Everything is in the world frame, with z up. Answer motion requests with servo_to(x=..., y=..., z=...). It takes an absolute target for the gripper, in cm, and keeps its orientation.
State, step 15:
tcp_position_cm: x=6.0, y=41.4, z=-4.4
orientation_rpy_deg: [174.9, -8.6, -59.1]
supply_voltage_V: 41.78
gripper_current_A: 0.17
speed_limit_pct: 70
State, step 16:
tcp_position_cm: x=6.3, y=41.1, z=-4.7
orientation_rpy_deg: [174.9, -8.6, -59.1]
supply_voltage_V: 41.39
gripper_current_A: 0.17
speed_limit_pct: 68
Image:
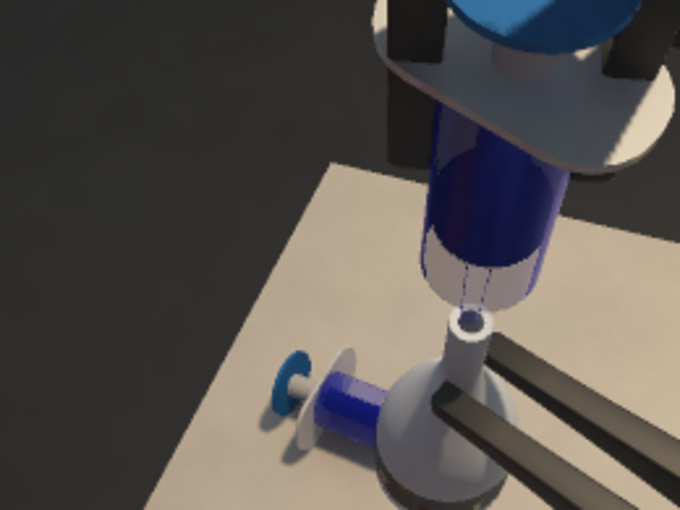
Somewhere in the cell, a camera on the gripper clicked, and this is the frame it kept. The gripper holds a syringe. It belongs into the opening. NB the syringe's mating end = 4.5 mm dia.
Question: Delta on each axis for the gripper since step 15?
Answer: x=0.3, y=-0.3, z=-0.3
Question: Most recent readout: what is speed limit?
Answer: 68%
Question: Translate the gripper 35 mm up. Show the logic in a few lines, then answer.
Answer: Now at x=6.3, y=41.1, z=-4.7
Move by x=0.0, y=0.0, z=3.5
x: 6.3 + 0.0 = 6.3
y: 41.1 + 0.0 = 41.1
z: -4.7 + 3.5 = -1.2
Final answer: servo_to(x=6.3, y=41.1, z=-1.2)
